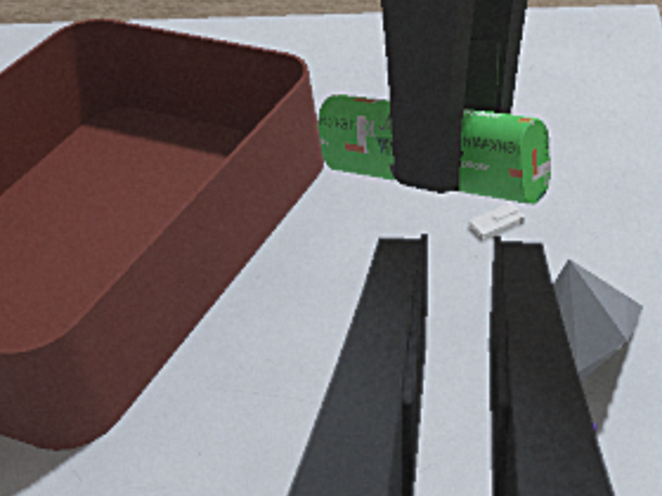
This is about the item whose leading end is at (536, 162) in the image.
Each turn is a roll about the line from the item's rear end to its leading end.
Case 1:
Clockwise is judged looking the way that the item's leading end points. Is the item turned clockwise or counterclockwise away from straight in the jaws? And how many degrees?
8° clockwise
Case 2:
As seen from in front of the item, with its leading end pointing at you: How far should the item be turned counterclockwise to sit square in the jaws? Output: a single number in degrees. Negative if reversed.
-8
